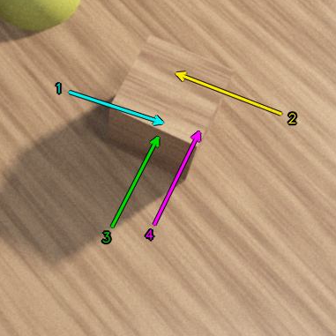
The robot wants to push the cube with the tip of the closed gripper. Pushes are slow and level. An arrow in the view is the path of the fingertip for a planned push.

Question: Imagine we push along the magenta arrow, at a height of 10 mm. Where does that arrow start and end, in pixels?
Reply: From (154, 224) to (198, 132)

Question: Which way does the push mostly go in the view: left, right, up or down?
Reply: up

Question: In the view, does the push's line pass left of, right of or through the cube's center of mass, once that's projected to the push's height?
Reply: Right of it

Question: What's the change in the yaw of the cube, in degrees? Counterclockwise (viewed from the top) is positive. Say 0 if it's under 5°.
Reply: 32
